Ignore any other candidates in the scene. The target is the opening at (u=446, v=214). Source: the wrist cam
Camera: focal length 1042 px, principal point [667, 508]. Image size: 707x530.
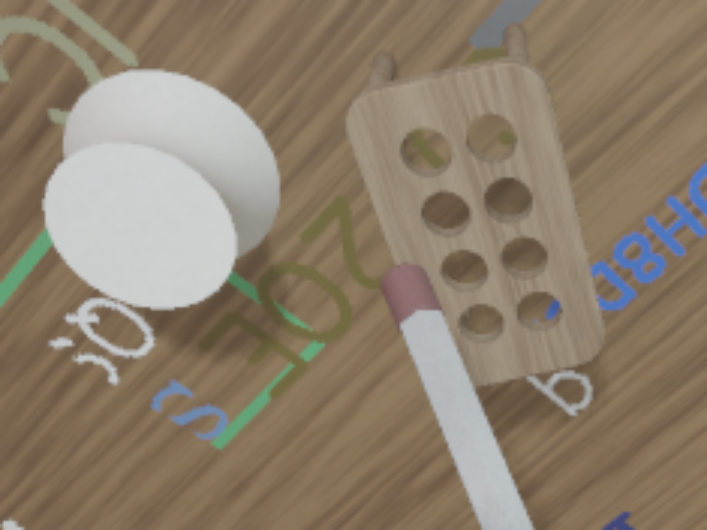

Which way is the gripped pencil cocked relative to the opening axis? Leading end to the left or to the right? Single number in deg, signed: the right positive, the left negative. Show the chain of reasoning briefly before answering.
Leading end at [402, 276]
50 mm back along its center line: [497, 504]
If it were straight, that would be at [382, 434]
The difference has a component of 123.9 px to the right
At about 6.51 px/mm, that's 123.9 / 6.51 = 19.0 mm
Its tail end leans asin(19.0 / 50) = 22° that way, so its leading end points to the left
=> -22
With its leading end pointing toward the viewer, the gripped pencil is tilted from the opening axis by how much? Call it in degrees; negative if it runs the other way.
21
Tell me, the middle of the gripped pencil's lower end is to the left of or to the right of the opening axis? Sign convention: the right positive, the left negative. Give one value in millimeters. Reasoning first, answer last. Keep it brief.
Leading end at [402, 276], opening at [446, 214]
Gap along the axis ≈ 32.5 mm
Pushed straight in, it lands at [411, 203]
Its miss has a component of 35.8 px to the left
Scale that way ≈ 4.95 px/mm
Offset = 35.8 / 4.95 = 7.2 mm
=> -7.2
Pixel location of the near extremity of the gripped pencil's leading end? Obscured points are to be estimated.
[405, 263]
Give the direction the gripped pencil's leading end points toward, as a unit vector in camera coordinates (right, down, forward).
[-0.41, -0.84, 0.36]
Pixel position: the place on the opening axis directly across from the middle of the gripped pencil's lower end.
[441, 287]
